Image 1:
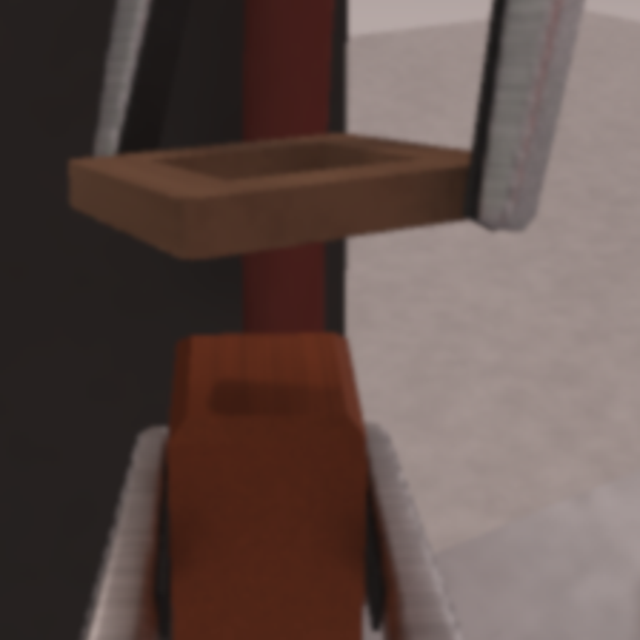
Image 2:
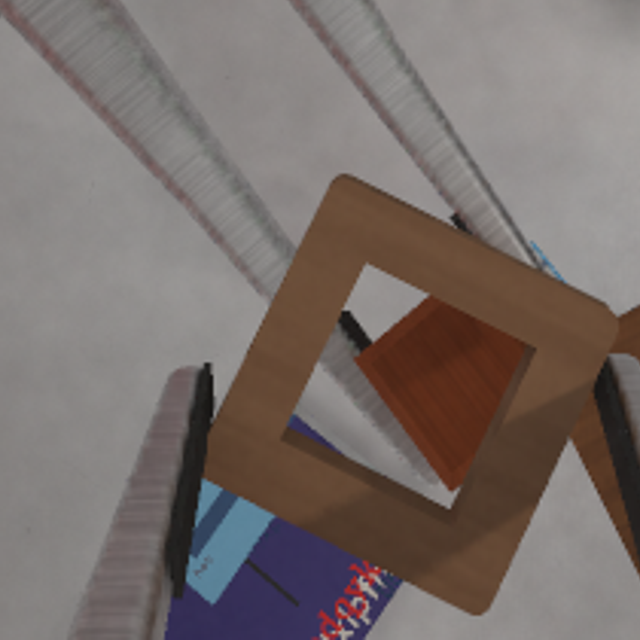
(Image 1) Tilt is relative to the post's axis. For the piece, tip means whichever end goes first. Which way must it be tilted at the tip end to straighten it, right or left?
left
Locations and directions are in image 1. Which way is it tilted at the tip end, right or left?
right
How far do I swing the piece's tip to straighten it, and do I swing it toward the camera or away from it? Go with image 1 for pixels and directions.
14°, away from the camera
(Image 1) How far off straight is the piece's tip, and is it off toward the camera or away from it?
14°, toward the camera
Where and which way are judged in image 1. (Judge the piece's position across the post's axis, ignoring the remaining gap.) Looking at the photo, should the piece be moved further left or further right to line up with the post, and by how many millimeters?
Further left, 2 mm
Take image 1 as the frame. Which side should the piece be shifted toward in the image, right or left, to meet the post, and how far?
Left, 2 mm
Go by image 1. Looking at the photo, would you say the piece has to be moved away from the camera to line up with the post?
Yes
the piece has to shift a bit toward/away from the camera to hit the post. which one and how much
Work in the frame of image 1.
away, 4 mm
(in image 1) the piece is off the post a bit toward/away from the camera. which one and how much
toward, 4 mm
